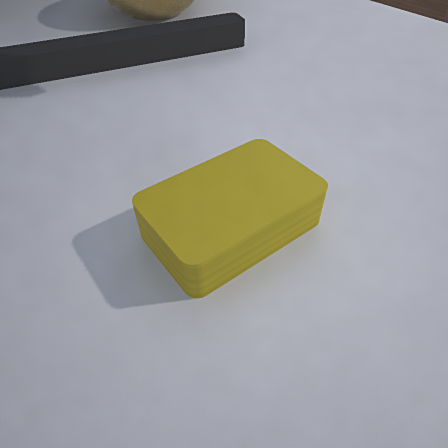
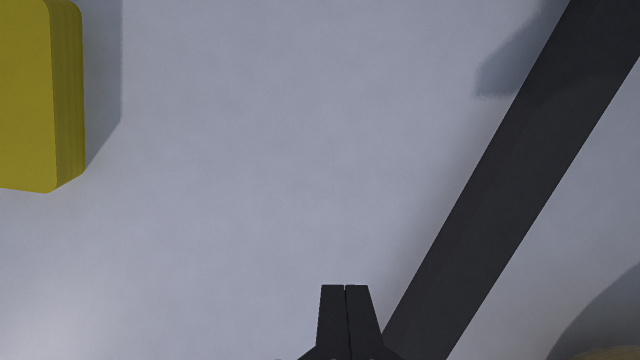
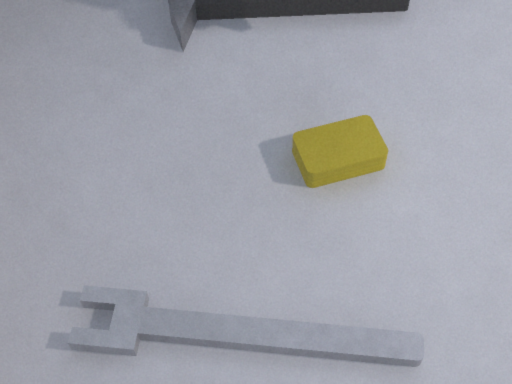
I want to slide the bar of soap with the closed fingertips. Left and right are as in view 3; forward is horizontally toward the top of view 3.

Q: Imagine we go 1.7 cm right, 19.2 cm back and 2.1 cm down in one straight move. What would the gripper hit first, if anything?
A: Nothing
